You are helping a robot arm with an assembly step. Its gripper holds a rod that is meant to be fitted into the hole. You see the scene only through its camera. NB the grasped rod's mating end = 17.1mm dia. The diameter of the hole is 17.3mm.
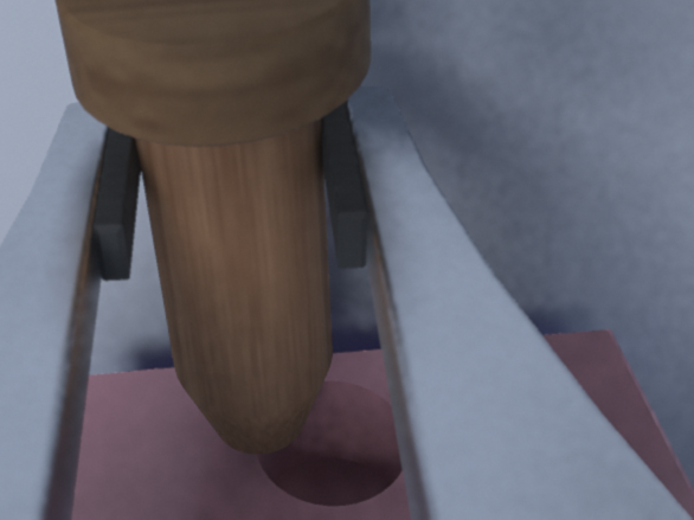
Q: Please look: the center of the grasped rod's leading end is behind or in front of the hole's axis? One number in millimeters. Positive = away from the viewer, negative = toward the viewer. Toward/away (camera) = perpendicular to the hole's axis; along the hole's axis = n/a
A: +1.3
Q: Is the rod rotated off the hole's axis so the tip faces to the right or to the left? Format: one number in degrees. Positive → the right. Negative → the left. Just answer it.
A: +2
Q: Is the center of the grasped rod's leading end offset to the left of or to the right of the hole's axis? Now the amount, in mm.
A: 8.0 mm left
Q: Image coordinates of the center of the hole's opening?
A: (331, 439)
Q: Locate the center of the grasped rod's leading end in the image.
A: (260, 416)
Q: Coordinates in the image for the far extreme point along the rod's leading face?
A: (260, 381)
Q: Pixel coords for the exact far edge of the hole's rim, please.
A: (327, 381)
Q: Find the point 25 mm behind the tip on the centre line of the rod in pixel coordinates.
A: (241, 247)
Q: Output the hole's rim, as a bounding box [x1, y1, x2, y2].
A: [255, 381, 408, 506]
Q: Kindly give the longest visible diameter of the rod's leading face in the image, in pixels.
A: 91
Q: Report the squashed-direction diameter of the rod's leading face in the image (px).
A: 72
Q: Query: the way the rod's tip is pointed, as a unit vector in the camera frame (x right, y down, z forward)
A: [0.08, 0.84, 0.54]
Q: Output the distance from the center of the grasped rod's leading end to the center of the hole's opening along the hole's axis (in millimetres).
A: 2.6
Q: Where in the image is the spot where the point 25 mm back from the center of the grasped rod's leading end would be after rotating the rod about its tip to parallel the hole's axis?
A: (250, 246)
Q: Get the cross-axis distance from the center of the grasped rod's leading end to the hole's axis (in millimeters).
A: 8.1
